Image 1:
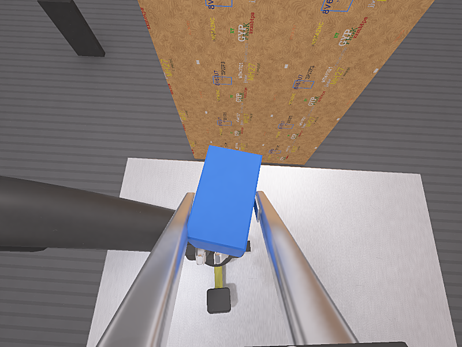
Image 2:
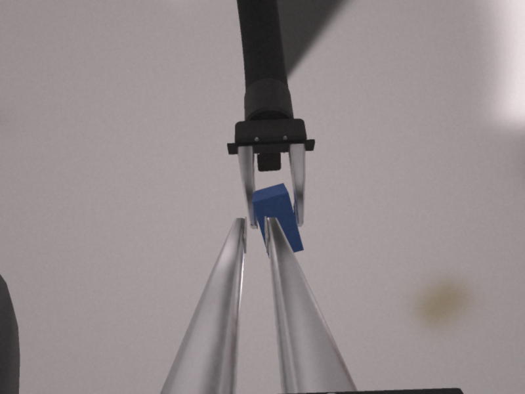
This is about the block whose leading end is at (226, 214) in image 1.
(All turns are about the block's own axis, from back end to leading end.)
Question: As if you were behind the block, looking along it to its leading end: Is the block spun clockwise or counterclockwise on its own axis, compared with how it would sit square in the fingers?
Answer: clockwise
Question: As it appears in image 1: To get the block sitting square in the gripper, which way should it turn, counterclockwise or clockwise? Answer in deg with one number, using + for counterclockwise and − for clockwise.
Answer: +13
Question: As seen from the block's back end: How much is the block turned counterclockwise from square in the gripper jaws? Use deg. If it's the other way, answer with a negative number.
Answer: -13
